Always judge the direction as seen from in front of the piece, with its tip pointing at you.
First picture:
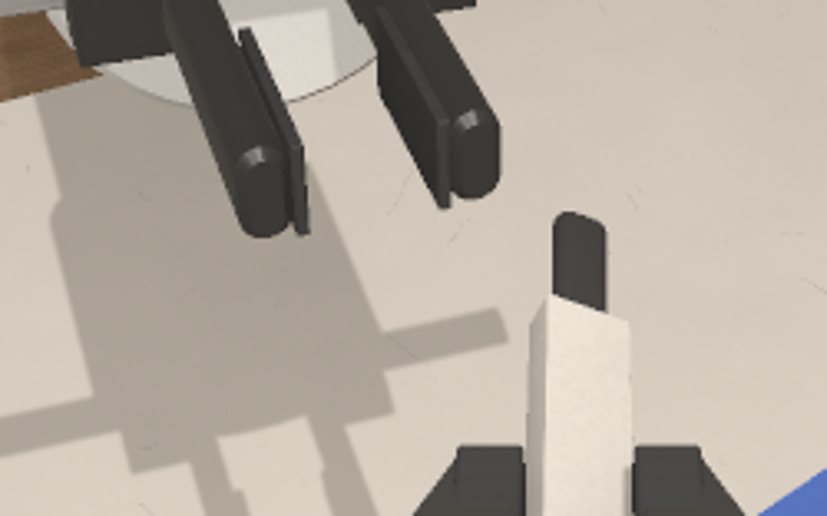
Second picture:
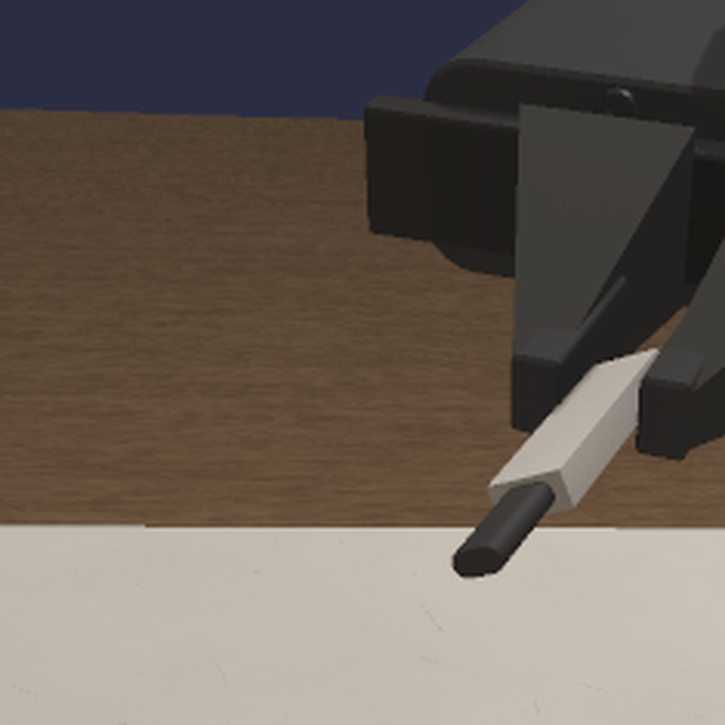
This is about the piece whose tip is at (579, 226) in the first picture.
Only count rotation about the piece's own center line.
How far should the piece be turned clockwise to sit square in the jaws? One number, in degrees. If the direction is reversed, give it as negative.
+25
